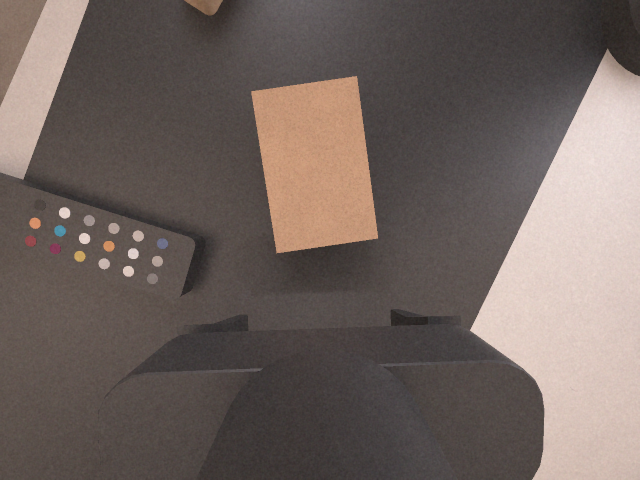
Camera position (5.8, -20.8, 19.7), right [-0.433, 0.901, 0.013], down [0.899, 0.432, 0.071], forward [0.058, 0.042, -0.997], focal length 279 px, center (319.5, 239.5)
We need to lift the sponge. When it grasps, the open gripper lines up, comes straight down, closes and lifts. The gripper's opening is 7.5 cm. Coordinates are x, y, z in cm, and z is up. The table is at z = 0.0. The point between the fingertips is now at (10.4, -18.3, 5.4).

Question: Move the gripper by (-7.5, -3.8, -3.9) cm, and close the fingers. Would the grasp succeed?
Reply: Yes.

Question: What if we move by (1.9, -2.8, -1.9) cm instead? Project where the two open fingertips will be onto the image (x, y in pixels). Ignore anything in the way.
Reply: (199, 320) and (325, 316)

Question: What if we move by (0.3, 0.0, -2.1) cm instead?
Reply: (254, 315) and (379, 310)

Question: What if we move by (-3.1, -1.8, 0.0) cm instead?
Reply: (241, 256) and (386, 251)

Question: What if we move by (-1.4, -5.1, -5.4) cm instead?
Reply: (209, 247) and (315, 243)
